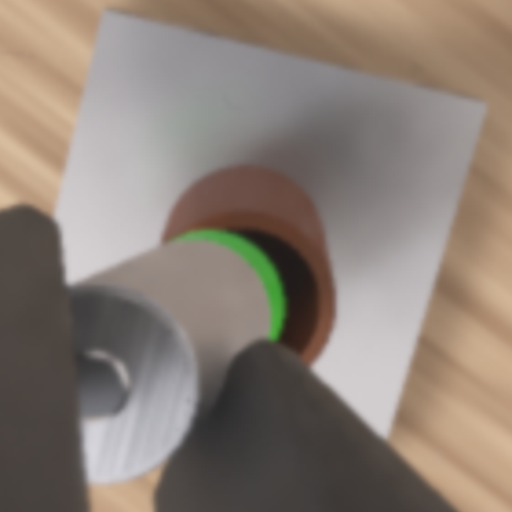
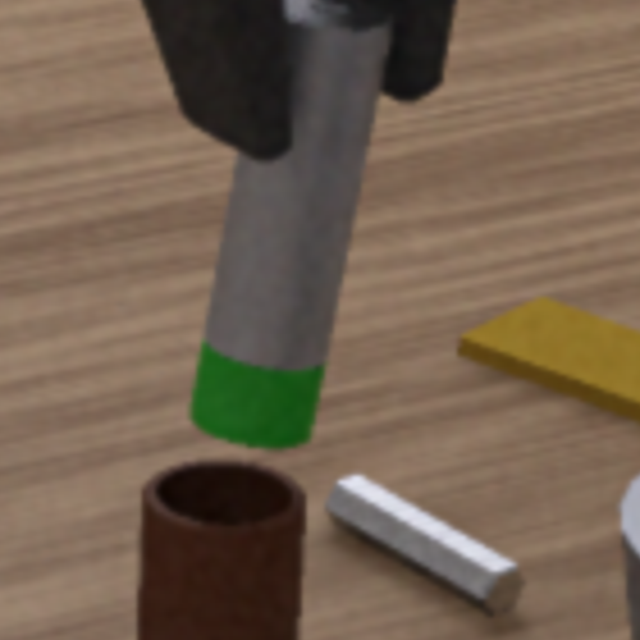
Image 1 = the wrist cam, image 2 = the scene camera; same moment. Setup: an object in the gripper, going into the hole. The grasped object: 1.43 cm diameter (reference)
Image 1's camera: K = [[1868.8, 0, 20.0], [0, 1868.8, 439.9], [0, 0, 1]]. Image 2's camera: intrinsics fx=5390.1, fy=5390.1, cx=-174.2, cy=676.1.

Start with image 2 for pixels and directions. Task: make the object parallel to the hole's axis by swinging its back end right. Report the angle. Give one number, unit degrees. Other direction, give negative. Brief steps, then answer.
Tip at (249, 427)
30 mm back along its center line: (297, 179)
If it were straight, that would be at (261, 184)
The difference has a component of 35.4 px right
At about 9.0 px/mm, that's 35.4 / 9.0 = 3.9 mm
Its back end leans asin(3.9 / 30) = 7° that way, so its tip points left
=> -7
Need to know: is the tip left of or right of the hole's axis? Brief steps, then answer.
Tip at (249, 427), hole at (224, 493)
Gap along the axis ≈ 7.5 mm
Pushed straight in, it lands at (246, 486)
Its miss has a component of 22.1 px right
Scale that way ≈ 8.76 px/mm
Offset = 22.1 / 8.76 = 2.5 mm
=> Right
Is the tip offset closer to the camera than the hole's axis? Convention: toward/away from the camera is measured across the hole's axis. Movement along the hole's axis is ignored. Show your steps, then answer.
Tip at (249, 427), hole at (224, 493)
Gap along the axis ≈ 7.5 mm
Pushed straight in, it lands at (246, 486)
Its miss has a component of 8.8 px farther from the camera
Scale that way ≈ 3.89 px/mm
Offset = 8.8 / 3.89 = 2.3 mm
=> No
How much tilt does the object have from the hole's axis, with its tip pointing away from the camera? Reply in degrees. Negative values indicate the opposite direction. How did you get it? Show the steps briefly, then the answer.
If it were straight, the object would be seen about 64° from end-on
It's seen about 70° from end-on
Its back end leans 70 - 64 = 6° farther from the camera, so its tip points closer to the camera
=> -6
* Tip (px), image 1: (208, 305)
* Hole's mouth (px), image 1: (240, 306)
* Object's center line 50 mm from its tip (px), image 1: (97, 385)
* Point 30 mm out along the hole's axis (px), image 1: (237, 378)
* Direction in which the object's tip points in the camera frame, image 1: [0.25, -0.18, 0.95]
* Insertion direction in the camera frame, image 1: [0.12, -0.27, 0.95]
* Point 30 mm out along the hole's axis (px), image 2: (235, 253)
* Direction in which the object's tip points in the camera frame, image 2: [-0.14, 0.90, 0.40]
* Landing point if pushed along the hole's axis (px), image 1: (210, 290)
